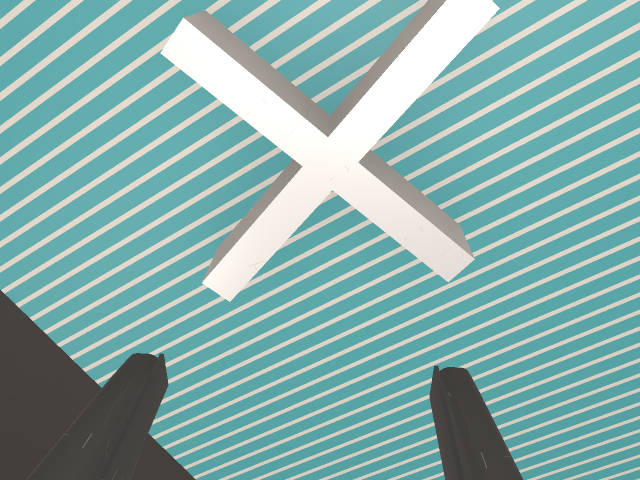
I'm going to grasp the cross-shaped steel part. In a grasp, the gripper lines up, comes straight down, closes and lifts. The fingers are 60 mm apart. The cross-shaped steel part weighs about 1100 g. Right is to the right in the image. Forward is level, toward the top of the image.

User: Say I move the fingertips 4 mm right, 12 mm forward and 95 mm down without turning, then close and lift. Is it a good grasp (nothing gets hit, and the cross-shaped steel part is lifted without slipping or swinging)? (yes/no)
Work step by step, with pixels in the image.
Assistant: Open fingertips: [248, 173] and [407, 179]
Their height above the table: 40 mm
Way in: clear.
Between the pads: nothing. They close 7 mm short of it.
Answer: no

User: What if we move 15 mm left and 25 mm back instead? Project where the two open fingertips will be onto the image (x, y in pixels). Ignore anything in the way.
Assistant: [119, 444] and [359, 456]

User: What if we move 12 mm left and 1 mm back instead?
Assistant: [116, 370] and [379, 381]
